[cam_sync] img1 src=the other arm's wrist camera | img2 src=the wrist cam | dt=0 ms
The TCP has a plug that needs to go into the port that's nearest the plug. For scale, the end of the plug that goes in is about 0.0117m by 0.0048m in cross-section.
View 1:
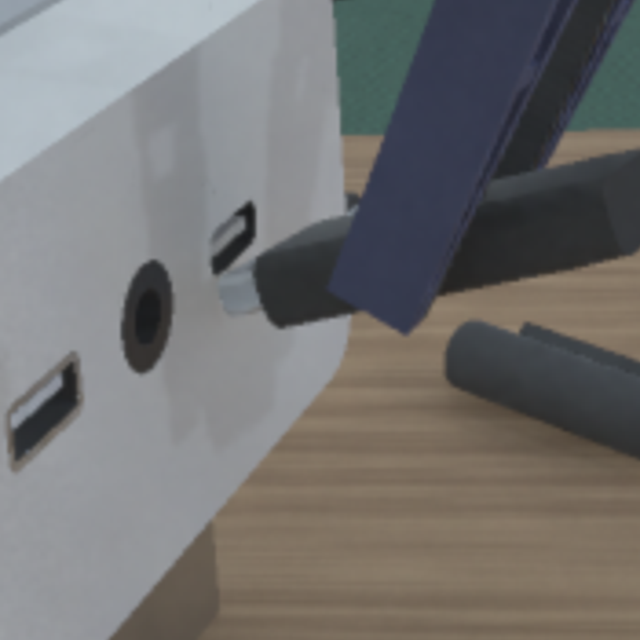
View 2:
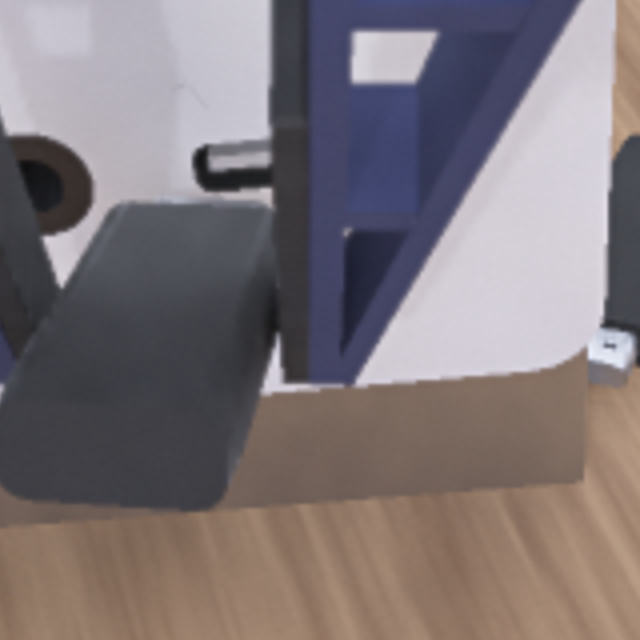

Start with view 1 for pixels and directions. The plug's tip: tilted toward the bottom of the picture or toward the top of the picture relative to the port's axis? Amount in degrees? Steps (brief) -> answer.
Tip at [247, 285]
30 mm back along its center line: [481, 234]
If it were straight, that would be at [506, 314]
The difference has a component of 76.4 px toward the top of the picture
At about 9.62 px/mm, that's 76.4 / 9.62 = 7.9 mm
Its tail end leans asin(7.9 / 30) = 15° that way, so its tip points toward the bottom of the picture
Final answer: down, 15 degrees
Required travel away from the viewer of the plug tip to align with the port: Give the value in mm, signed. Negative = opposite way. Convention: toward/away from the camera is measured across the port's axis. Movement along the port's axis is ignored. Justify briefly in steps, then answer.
View 1: tip at [247, 285], port at [233, 237]
View 2: tip at [212, 221], port at [258, 164]
Let g be the gap along the axis, d the offset away from view 1's camera, and s the offset downward in view 1
s ≈ 5.1 mm
In view 1 it looks 2.0 mm out along the axis: 0.91 g + 0.41 d = 2.0
In view 2 it looks -4.2 mm across the axis (right is positive): 0.96 d - 0.27 s = -4.2
Solving: g = 3.5 mm, d = -2.9 mm
Final answer: 2.9
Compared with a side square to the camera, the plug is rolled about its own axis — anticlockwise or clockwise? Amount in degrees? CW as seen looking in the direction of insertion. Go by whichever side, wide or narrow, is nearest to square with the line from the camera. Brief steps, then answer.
Across its tip, its midline runs from [240, 264] to [253, 305]
Square to the camera, that would run from [242, 264] to [251, 306]
So it's rolled about 10° anticlockwise
Final answer: anticlockwise, 10 degrees
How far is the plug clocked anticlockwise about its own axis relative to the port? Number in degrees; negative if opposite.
-6
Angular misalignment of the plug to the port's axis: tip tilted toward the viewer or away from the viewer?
away
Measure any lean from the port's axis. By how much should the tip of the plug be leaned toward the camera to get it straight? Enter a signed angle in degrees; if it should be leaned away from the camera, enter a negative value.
12°
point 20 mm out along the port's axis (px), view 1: [399, 254]
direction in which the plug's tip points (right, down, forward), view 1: [-0.82, 0.24, 0.52]
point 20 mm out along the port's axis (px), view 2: [254, 305]
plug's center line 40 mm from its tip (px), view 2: [130, 404]
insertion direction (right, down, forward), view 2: [0.00, -0.80, 0.60]
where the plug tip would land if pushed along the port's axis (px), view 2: [213, 198]
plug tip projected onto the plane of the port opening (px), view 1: [218, 281]
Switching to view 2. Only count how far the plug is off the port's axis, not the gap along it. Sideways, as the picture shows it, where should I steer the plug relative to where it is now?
Further right
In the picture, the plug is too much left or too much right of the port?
Too much left
